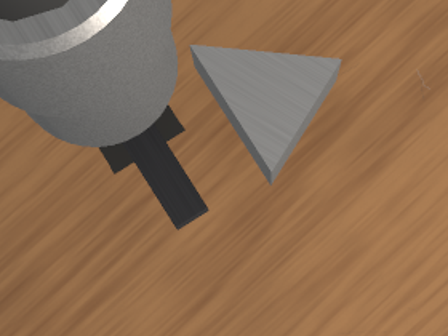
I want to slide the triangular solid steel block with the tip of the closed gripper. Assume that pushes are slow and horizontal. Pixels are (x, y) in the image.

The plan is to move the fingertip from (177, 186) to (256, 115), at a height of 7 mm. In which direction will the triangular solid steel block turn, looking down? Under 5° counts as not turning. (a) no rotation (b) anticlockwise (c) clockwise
a
